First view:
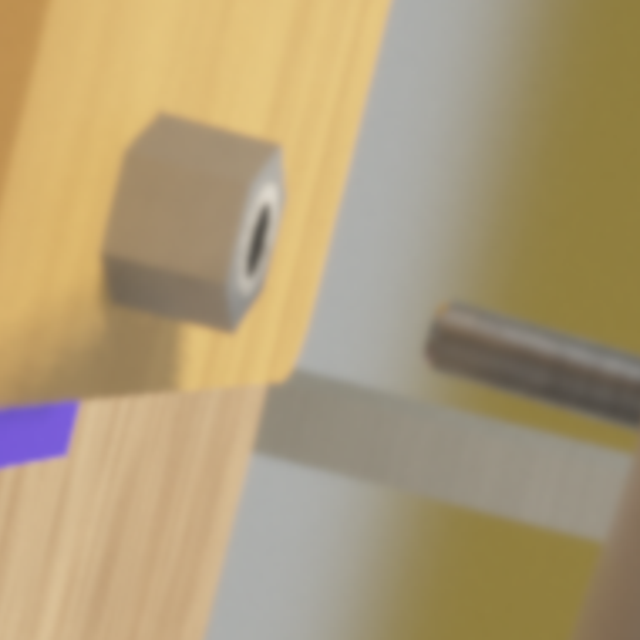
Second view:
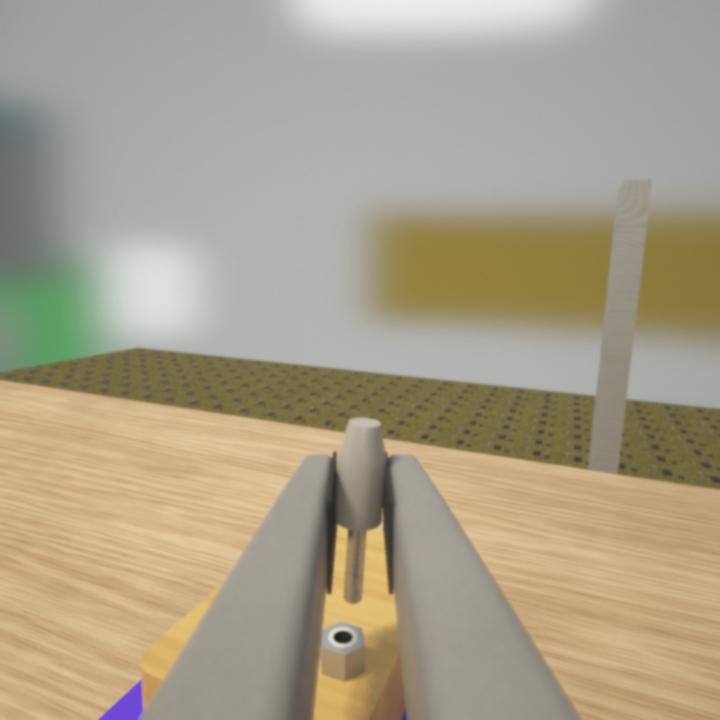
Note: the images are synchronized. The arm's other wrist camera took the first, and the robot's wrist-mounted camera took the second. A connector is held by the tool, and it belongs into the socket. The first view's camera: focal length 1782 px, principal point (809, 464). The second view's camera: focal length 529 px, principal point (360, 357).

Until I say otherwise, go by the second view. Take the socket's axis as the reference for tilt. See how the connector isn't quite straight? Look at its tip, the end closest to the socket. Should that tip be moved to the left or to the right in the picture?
Right
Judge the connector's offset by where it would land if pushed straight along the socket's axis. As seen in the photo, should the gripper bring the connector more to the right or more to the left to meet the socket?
It should bring it more to the left.
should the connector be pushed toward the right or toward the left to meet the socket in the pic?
toward the left
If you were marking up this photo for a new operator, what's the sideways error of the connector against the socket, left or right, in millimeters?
Right, 1.9 mm
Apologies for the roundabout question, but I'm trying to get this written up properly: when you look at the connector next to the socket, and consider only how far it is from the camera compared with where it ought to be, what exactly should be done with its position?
Move it farther from the camera
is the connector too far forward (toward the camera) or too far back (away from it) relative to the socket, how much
too far forward, 1.6 mm
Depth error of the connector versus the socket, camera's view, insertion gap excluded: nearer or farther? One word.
nearer
